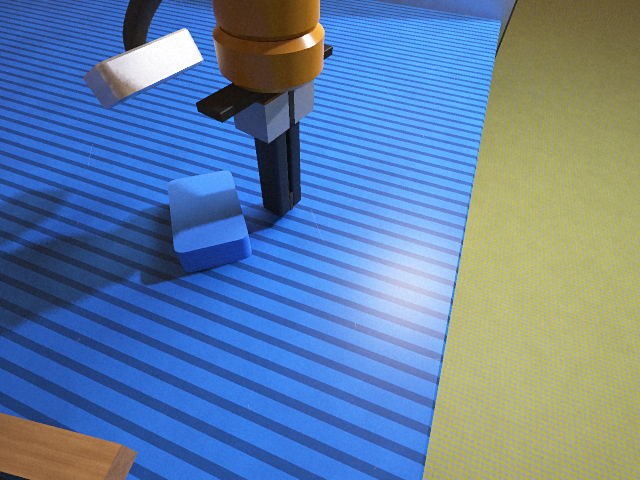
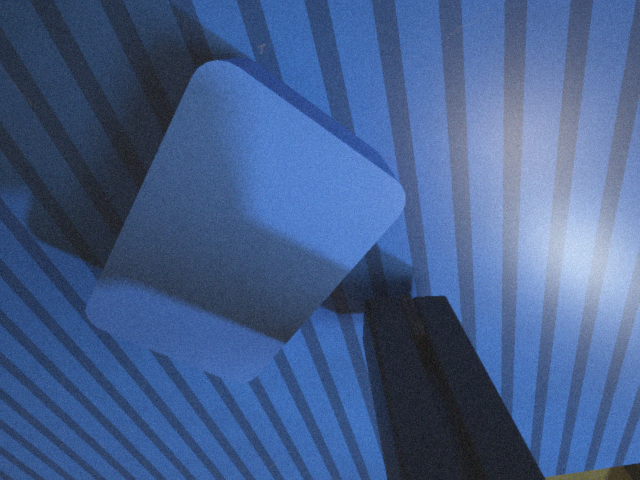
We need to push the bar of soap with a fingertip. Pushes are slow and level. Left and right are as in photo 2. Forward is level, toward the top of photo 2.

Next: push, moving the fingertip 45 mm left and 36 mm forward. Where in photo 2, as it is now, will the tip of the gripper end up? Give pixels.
(266, 228)

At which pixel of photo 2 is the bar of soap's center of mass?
(240, 240)

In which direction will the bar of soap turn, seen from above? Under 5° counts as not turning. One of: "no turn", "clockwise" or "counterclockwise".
counterclockwise

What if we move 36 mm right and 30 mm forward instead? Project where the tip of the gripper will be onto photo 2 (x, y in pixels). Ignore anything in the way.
(529, 242)

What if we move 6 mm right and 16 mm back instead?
(413, 348)
